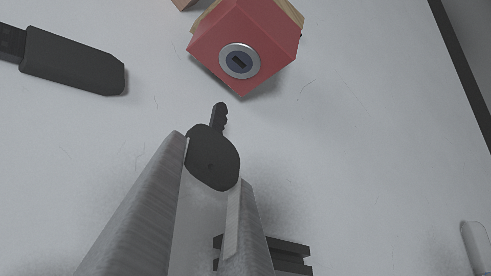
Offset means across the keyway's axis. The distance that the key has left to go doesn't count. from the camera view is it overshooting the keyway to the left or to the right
to the left
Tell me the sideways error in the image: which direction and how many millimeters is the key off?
Left, 1 mm
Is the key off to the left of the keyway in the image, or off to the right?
It's off to the left.
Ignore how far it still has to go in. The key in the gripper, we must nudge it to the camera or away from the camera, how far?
Away from the camera, 1 mm.
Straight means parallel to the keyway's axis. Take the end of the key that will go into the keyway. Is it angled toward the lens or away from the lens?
Away from the lens
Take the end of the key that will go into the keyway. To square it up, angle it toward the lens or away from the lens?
Toward the lens
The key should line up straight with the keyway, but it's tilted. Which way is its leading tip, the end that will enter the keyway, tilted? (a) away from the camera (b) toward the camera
a
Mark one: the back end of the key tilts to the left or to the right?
right
